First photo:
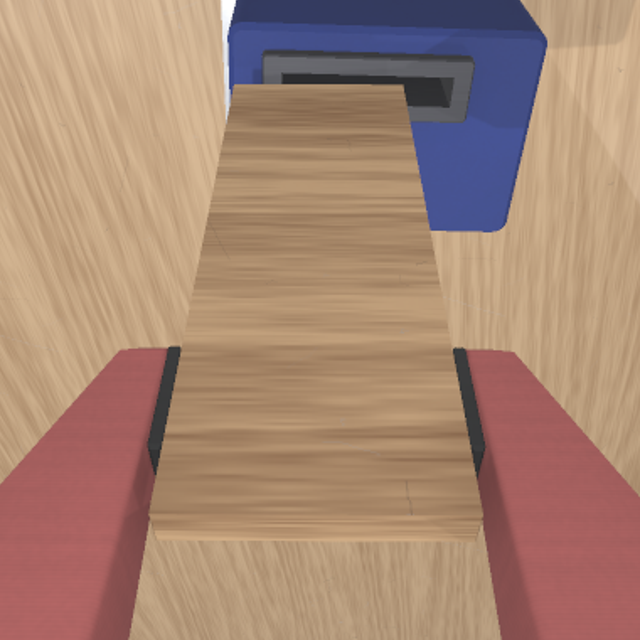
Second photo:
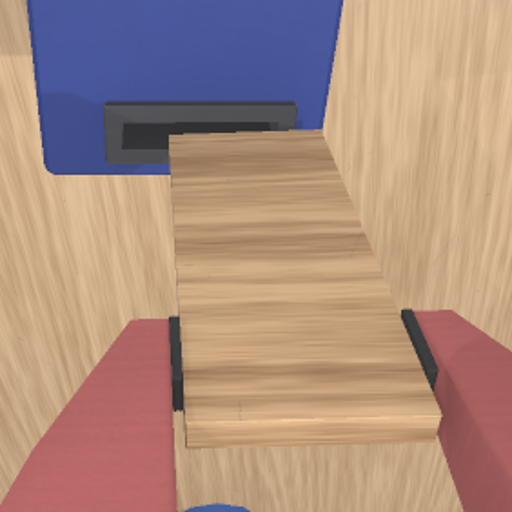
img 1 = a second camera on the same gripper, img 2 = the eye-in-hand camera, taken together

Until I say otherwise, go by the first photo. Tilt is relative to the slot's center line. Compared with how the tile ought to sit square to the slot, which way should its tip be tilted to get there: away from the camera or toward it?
Away from the camera

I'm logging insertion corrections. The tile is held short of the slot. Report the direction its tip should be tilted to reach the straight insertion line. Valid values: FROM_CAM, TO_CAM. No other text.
FROM_CAM

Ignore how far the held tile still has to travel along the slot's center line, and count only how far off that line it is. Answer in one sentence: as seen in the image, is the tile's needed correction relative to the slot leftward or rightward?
Its needed correction is rightward.

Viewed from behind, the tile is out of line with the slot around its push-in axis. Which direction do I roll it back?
Clockwise

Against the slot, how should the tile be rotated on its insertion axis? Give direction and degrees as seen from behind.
Clockwise 2°

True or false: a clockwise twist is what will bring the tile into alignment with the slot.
True

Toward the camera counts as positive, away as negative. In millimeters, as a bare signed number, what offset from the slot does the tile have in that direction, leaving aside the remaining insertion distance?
1.4

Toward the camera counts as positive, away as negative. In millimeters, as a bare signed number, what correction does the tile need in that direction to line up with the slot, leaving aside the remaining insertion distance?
-1.4

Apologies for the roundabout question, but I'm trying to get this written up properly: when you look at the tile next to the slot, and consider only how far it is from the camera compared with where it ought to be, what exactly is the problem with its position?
It's too close to the camera
